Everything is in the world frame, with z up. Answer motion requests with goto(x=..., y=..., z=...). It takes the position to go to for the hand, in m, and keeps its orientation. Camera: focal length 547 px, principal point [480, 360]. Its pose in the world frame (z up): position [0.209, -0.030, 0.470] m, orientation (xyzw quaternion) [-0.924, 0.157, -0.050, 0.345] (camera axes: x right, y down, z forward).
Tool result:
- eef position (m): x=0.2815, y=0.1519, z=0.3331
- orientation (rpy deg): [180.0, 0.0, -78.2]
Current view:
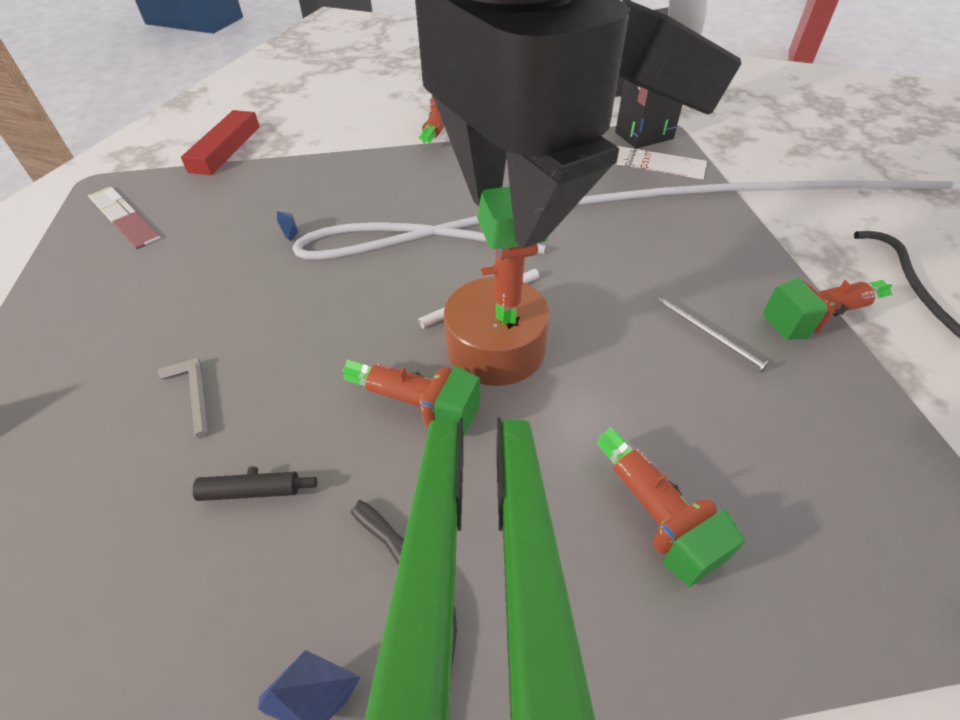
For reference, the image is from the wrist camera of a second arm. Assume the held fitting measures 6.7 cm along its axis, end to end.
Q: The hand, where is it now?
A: x=0.2815, y=0.1519, z=0.3331

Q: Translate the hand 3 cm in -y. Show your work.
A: Now at x=0.2815, y=0.1519, z=0.3331
Move by x=0.0000, y=-0.0300, z=0.0000
x: 0.2815 + 0.0000 = 0.2815
y: 0.1519 - 0.0300 = 0.1219
z: 0.3331 + 0.0000 = 0.3331
Final answer: goto(x=0.2815, y=0.1219, z=0.3331)

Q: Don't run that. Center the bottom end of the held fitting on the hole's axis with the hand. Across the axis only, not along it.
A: goto(x=0.2832, y=0.1494, z=0.3331)

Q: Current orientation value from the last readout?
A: [180.0, 0.0, -78.2]
